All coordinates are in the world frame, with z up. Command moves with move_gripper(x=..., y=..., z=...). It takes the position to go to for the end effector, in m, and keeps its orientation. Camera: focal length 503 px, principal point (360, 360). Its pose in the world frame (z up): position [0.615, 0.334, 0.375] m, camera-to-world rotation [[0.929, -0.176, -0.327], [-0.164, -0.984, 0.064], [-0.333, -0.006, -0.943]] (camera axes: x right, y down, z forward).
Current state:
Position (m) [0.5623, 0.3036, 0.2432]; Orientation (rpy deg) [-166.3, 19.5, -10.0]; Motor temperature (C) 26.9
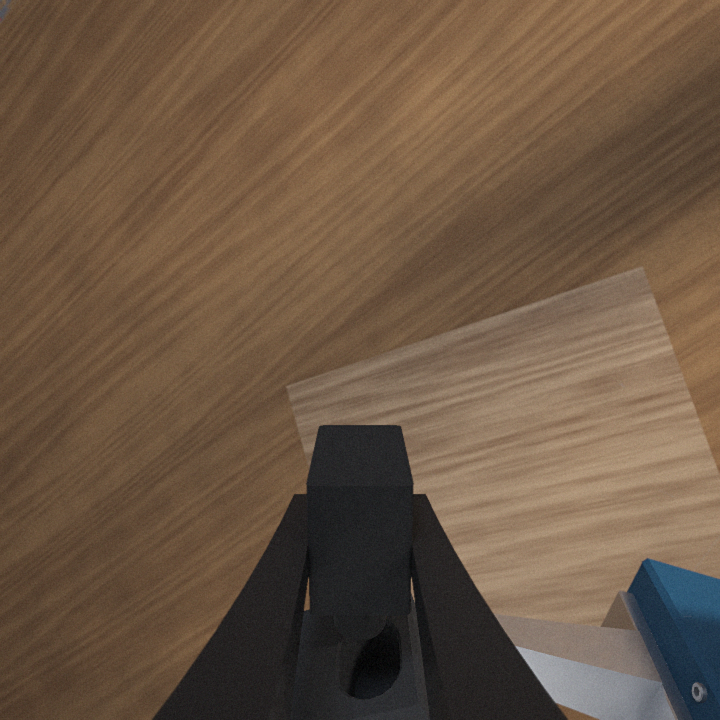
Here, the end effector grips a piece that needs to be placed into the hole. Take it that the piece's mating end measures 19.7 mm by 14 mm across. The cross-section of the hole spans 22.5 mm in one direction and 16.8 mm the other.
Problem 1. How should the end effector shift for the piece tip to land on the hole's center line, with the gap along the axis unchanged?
move_gripper(x=0.5636, y=0.3012, z=0.2486)
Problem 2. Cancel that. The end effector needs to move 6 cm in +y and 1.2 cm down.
move_gripper(x=0.5623, y=0.3636, z=0.2312)
